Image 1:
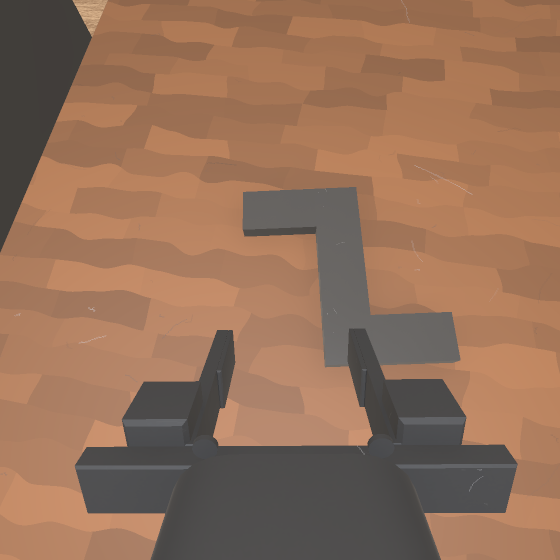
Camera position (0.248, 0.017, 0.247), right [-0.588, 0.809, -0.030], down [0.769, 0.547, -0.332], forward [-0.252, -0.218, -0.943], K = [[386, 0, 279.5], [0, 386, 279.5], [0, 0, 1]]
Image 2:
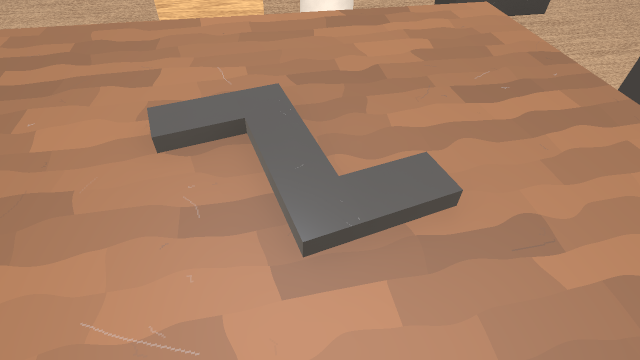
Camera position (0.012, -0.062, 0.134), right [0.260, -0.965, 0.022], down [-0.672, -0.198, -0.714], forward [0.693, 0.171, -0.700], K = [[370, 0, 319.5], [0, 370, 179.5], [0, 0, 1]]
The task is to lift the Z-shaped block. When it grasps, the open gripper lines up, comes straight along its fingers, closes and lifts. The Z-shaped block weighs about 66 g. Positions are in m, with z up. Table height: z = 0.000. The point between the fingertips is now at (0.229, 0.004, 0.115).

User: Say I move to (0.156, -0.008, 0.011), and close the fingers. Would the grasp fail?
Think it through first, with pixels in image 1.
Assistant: Open fingertips: (312, 271) and (372, 270)
Their height above the table: 0.011 m
Way in: clear.
The fingers overlap it by 0.005 m from their tips.
Width at the pads: 0.029 m
Once gripped, the pads press on it head-on.
Weight: about 66 g
Center of mass: (341, 271)
The pads can hold that.
Answer: No.
